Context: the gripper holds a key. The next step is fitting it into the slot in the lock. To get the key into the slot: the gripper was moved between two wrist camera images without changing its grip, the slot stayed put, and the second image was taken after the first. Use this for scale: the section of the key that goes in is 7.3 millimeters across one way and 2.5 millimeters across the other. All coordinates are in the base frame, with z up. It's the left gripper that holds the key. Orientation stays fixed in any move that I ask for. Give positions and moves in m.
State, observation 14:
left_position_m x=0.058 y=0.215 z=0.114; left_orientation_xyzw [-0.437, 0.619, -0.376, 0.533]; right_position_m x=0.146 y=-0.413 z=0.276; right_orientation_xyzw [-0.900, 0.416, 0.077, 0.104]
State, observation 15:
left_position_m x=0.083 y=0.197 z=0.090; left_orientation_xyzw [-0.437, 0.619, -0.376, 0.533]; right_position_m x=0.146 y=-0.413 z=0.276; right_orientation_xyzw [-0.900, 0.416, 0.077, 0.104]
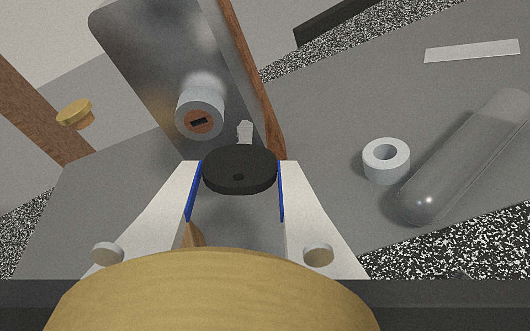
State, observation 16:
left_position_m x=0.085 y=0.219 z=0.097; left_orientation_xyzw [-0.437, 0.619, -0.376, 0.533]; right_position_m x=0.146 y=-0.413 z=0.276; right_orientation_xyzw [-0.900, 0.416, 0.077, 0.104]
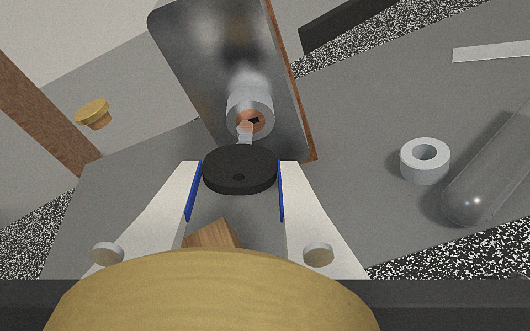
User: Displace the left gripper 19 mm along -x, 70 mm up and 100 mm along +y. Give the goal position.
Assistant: x=0.066 y=0.319 z=0.167
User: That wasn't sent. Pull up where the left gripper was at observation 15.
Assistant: x=0.083 y=0.197 z=0.090
